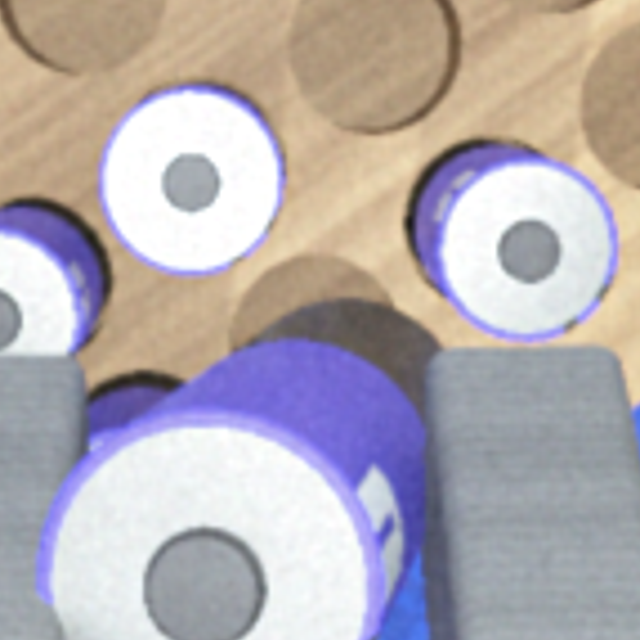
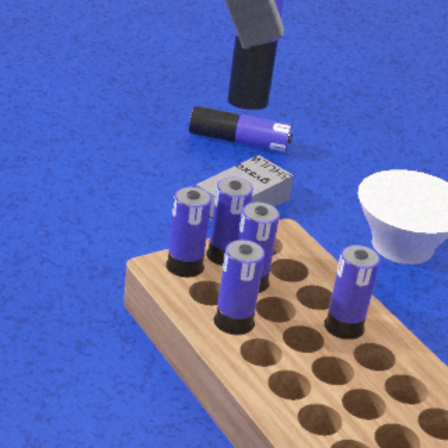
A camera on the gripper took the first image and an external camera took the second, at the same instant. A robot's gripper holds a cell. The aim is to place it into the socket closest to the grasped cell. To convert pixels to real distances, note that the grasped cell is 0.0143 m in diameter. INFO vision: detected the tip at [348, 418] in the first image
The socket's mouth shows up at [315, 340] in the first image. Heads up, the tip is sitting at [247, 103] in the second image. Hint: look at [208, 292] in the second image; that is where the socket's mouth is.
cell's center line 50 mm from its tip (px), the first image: [207, 585]
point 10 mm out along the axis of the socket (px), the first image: [318, 352]
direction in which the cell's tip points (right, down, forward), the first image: [0.14, -0.19, 0.97]
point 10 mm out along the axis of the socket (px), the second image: [211, 272]
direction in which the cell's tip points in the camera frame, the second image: [-0.09, 0.87, 0.48]
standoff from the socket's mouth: 8.46 cm
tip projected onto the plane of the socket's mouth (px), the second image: [219, 294]
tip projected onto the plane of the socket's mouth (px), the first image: [314, 292]
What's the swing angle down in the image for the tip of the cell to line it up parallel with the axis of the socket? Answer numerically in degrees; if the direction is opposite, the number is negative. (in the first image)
0.0
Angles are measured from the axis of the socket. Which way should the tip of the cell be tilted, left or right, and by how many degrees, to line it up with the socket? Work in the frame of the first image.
Left, 8.7 degrees
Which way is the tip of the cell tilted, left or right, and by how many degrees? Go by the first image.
Right, 8.7 degrees
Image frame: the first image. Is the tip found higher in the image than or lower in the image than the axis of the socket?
higher
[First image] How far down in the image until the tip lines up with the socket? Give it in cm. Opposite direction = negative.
0.43
